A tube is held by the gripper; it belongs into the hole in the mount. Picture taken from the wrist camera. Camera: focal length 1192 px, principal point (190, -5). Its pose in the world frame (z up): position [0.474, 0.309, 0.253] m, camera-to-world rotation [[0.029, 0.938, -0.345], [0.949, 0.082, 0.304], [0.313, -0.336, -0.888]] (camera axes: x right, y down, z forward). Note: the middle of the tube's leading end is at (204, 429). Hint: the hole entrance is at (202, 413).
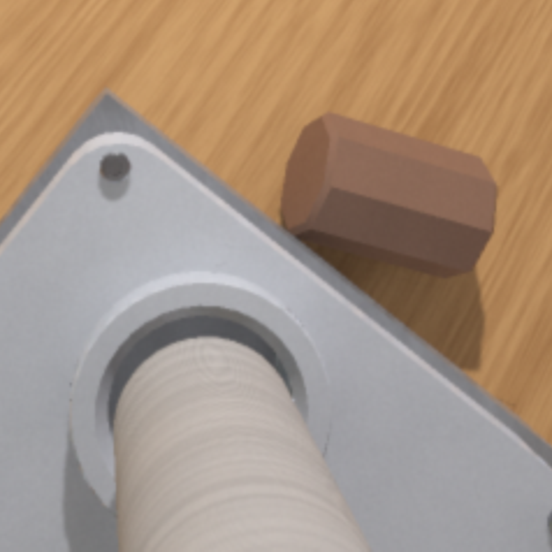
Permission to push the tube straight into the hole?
Yes. It's lined up and straight, so slide it straight in.

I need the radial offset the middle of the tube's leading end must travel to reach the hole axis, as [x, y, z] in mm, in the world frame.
[-0.1, 0.2, 0.1]

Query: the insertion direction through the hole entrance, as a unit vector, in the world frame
[-0.31, 0.23, -0.92]

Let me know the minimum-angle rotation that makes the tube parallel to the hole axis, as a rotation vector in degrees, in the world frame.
[0, -1, 0]
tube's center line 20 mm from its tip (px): (218, 480)
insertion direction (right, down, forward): [-0.08, 0.03, 1.00]
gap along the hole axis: 7 mm
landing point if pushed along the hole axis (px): (200, 414)
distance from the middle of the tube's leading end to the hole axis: 0 mm
